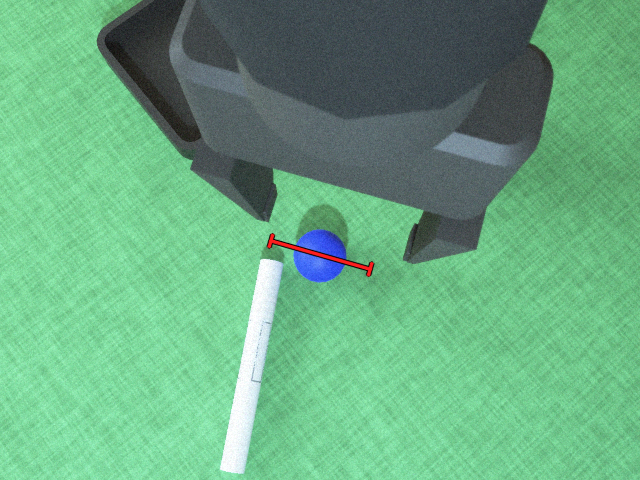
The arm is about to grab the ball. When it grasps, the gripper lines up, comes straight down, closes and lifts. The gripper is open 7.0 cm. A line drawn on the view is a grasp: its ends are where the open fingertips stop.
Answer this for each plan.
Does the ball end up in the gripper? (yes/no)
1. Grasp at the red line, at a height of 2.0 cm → yes
